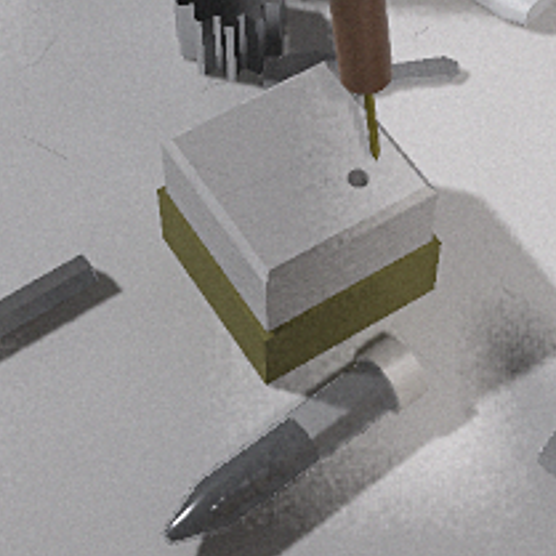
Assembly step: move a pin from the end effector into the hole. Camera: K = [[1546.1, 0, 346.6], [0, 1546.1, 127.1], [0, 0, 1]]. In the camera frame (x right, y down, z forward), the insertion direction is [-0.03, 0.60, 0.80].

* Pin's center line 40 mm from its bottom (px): (360, 29)

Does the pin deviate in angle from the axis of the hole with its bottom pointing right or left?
Right

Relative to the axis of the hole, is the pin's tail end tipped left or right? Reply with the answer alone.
Left
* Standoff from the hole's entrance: 8.2 mm
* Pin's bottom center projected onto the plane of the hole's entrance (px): (374, 183)
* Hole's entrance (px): (358, 178)

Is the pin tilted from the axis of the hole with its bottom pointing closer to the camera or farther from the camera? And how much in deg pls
Closer, 1 degree
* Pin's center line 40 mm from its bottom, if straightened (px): (385, 33)

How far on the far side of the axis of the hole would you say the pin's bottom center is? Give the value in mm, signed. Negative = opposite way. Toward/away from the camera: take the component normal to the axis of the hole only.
-0.9
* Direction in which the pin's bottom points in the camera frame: [0.09, 0.63, 0.77]
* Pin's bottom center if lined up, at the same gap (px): (359, 155)
